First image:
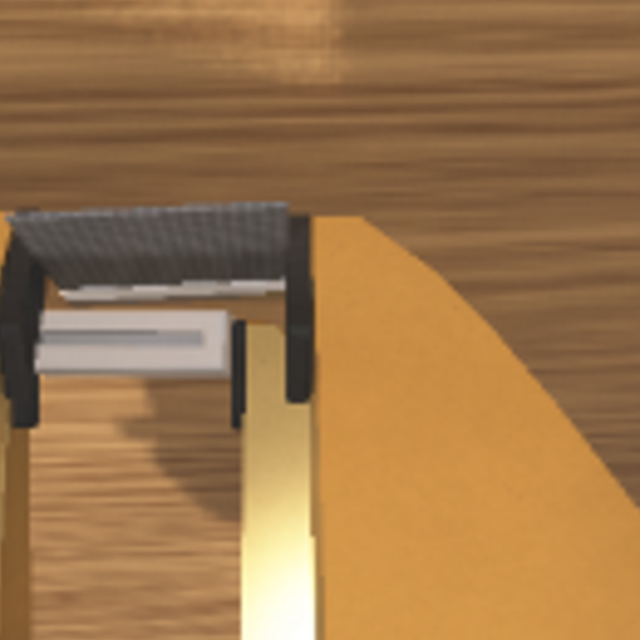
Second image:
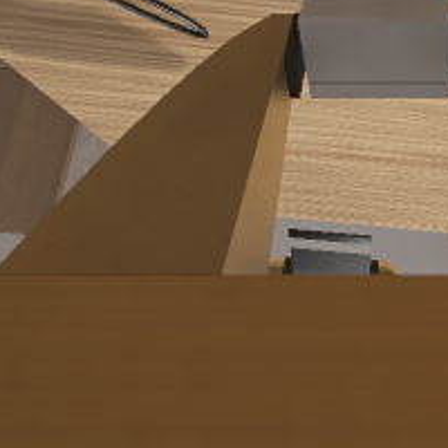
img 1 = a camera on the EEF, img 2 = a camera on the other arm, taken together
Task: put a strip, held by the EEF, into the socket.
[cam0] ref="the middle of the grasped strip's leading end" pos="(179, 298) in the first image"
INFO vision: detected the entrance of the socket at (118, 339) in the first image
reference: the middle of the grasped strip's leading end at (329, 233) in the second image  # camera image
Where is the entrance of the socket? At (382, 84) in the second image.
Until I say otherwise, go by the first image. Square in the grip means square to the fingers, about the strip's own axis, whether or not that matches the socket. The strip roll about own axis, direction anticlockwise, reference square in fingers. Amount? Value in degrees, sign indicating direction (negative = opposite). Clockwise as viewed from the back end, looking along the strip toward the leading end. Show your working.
Across its leading end, its midline runs from (73, 303) to (285, 292)
Square in the fingers, that would run from (73, 296) to (285, 299)
So it's rolled about 3° anticlockwise
Answer: +3
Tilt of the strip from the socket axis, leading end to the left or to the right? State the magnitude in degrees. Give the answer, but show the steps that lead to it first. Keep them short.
Leading end at (179, 298)
30 mm back along its center line: (159, 244)
If it were straight, that would be at (135, 268)
The difference has a component of 23.4 px to the right
At about 10.73 px/mm, that's 23.4 / 10.73 = 2.2 mm
Its back end leans asin(2.2 / 30) = 4° that way, so its leading end points to the left
Answer: 4° left
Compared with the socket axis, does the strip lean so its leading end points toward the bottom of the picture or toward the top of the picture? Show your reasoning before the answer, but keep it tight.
Leading end at (179, 298)
30 mm back along its center line: (159, 244)
If it were straight, that would be at (135, 268)
The difference has a component of 24.3 px toward the top of the picture
At about 10.75 px/mm, that's 24.3 / 10.75 = 2.3 mm
Its back end leans asin(2.3 / 30) = 4° that way, so its leading end points toward the bottom of the picture
Answer: down
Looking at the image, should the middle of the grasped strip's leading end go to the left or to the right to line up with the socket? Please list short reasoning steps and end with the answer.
Leading end at (179, 298), socket at (118, 339)
Gap along the axis ≈ 62.6 mm
Pushed straight in, it lands at (236, 336)
Its miss has a component of 118.0 px to the right
Scale that way ≈ 6.74 px/mm
Offset = 118.0 / 6.74 = 17.5 mm
Answer: left
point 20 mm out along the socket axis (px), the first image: (93, 329)
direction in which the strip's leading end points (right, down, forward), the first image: [-0.01, 0.20, 0.98]
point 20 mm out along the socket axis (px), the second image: (386, 140)
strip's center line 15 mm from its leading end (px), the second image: (330, 257)
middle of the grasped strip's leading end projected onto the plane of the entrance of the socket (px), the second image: (305, 83)
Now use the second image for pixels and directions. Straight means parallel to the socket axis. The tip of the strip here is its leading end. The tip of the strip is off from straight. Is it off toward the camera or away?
toward
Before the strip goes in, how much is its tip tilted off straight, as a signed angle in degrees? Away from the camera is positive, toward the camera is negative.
-5°
